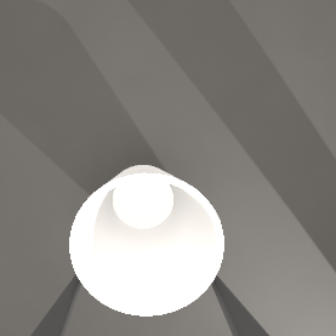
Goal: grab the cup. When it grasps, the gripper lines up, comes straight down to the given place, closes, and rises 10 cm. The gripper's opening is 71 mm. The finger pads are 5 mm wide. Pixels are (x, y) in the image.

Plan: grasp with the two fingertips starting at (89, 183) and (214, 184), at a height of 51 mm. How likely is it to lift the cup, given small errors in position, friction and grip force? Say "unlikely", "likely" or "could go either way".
unlikely
